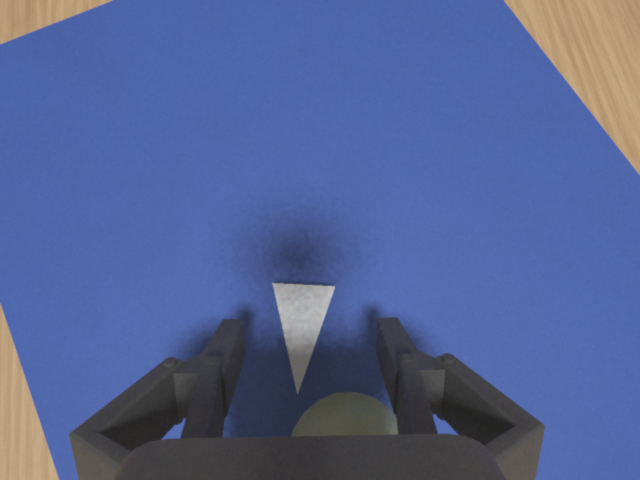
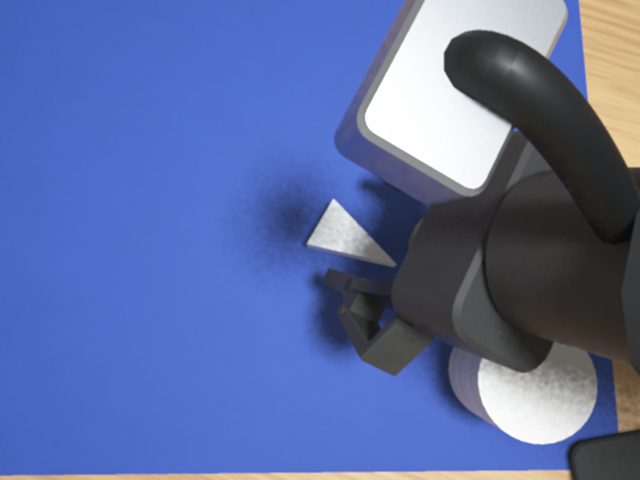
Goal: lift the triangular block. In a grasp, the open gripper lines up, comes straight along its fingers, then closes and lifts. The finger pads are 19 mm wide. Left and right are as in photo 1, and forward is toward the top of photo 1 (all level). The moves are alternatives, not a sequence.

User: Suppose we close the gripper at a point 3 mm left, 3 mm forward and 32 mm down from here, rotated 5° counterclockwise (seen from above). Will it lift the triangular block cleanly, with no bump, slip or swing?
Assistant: Yes

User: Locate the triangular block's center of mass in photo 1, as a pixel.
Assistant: (302, 320)

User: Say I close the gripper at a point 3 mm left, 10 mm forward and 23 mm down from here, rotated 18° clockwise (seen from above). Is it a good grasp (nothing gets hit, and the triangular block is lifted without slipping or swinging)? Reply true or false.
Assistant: false

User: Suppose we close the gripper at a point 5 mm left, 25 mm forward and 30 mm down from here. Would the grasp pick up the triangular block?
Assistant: Yes.

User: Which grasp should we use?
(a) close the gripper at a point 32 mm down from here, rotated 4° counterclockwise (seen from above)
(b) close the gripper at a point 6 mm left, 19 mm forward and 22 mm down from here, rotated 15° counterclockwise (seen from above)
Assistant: (a)
